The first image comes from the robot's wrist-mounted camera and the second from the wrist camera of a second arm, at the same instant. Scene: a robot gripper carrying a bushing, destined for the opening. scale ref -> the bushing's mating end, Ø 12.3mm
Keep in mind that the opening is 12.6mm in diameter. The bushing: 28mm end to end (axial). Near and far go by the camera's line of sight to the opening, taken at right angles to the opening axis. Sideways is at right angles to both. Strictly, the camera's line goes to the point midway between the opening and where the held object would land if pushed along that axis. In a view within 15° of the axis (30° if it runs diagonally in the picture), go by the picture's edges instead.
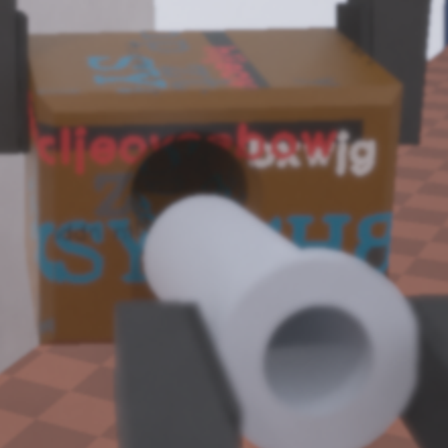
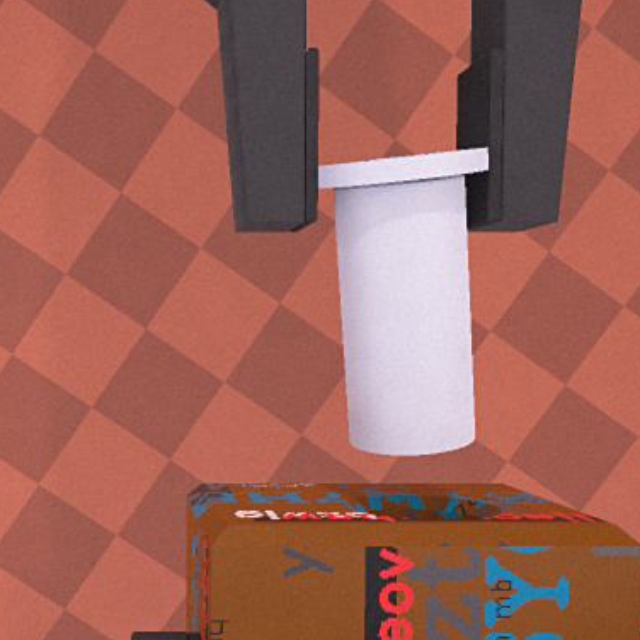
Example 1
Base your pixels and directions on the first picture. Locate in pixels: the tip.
(203, 255)

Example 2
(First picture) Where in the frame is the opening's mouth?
(191, 198)

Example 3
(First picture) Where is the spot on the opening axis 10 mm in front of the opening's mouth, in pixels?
(211, 238)

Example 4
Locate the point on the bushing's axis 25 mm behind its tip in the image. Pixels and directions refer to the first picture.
(302, 345)

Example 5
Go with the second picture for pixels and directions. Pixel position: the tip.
(411, 438)

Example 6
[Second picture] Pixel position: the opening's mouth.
(420, 506)

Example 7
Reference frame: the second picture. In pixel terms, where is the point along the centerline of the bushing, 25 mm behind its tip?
(398, 190)

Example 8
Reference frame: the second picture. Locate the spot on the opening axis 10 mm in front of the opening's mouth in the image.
(422, 406)

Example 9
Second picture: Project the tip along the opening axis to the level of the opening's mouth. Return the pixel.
(410, 501)

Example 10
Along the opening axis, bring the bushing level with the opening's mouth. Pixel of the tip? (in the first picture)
(190, 228)

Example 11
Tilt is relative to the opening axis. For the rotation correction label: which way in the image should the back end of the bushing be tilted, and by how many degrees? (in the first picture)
Left, 10°

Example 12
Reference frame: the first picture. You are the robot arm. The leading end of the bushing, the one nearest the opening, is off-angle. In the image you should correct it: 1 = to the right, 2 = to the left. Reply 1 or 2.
1

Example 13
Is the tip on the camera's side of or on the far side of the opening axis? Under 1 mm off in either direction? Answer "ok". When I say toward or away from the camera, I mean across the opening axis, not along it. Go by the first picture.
far side

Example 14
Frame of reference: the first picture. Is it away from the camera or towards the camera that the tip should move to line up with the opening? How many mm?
towards, 3 mm

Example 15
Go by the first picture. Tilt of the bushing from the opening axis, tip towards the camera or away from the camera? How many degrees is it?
away, 5°

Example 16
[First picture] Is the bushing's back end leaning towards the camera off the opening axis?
yes

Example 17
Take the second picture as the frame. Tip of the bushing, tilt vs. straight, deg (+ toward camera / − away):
-10°

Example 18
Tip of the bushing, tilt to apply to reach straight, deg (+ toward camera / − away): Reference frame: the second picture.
10°

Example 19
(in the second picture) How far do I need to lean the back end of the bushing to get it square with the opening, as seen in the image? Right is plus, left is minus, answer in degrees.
4°

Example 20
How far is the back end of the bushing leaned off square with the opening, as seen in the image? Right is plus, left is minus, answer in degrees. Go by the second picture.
-4°

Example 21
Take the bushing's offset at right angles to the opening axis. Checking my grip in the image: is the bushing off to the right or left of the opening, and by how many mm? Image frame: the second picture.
Left, 1 mm
